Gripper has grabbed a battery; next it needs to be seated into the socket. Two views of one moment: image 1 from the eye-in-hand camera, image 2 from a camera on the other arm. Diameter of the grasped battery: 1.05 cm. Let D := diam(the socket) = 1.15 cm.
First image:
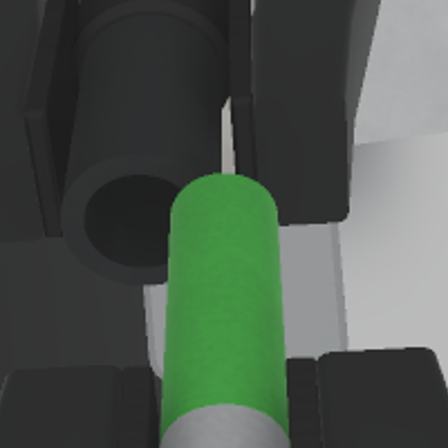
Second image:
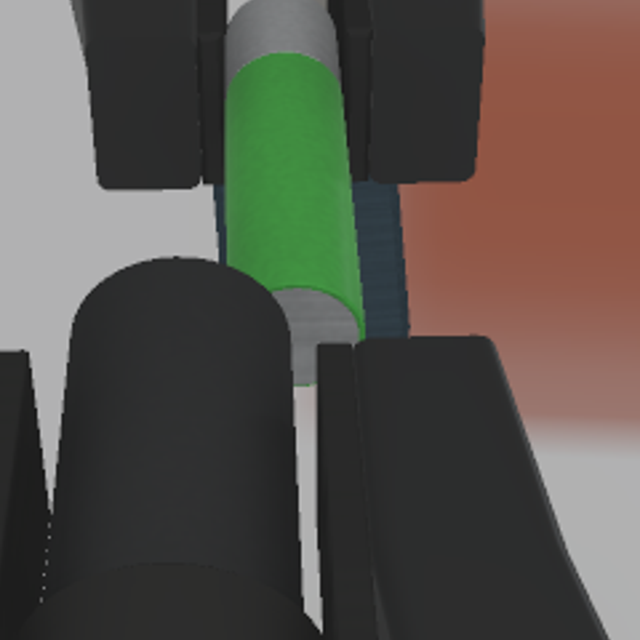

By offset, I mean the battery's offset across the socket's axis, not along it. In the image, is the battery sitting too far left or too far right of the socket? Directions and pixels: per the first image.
Right

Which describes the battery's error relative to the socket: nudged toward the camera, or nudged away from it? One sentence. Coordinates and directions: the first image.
It's nudged toward the camera.
